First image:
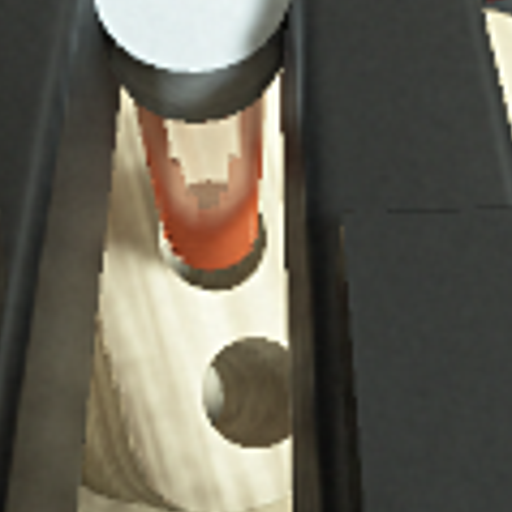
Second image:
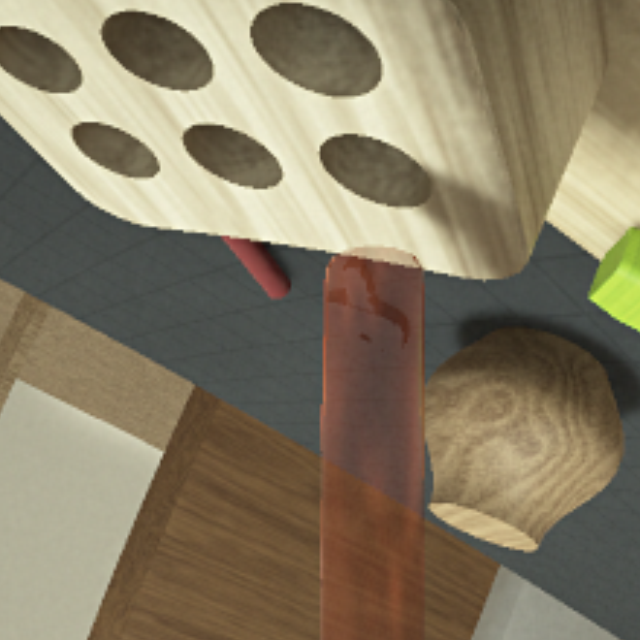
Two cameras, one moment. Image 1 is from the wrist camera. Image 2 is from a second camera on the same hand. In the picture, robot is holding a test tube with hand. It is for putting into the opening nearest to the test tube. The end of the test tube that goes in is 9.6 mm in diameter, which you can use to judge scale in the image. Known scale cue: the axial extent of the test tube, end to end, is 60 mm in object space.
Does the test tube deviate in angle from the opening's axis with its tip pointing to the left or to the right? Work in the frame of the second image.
Left
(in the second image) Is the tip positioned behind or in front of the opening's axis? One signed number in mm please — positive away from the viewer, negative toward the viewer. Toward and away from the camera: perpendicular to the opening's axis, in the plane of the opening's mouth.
-2
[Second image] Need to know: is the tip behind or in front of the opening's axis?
In front
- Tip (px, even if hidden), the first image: x=210, y=226
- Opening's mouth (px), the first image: x=213, y=235
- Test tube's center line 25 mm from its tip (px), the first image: x=204, y=156
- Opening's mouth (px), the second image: x=375, y=172
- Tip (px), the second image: x=374, y=263
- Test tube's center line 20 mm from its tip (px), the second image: x=372, y=460
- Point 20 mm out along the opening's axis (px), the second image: x=296, y=331
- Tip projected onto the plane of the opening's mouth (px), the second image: x=415, y=180
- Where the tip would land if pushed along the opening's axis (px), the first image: x=175, y=240
